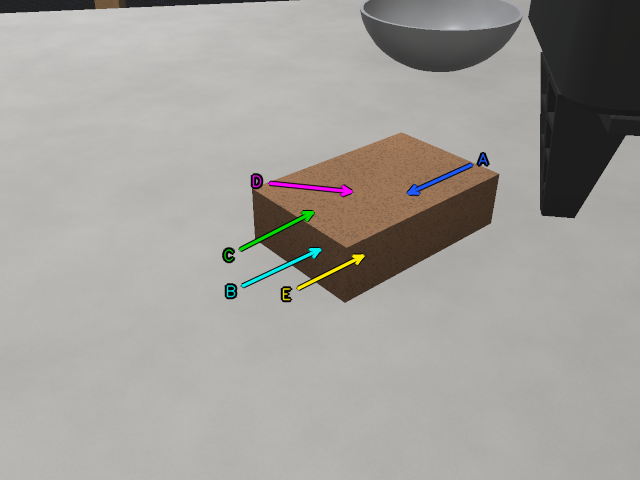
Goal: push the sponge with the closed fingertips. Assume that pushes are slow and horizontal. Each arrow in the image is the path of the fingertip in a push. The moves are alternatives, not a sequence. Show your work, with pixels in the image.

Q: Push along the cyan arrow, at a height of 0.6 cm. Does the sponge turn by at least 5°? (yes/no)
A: Center of mass: [376, 206]
Path: [243, 285] to [319, 249]
Looking along the push, its line passes 0.1 cm right of the center of mass.
That leaves almost no lever to turn it.
Answer: no

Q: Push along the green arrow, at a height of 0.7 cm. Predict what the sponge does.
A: Center of mass: [376, 206]
Path: [240, 249] to [312, 212]
Looking along the push, its line passes 2.8 cm left of the center of mass.
Pushing on the left turns it clockwise.
Answer: It slides, and turns clockwise by about 25° (seen from above).
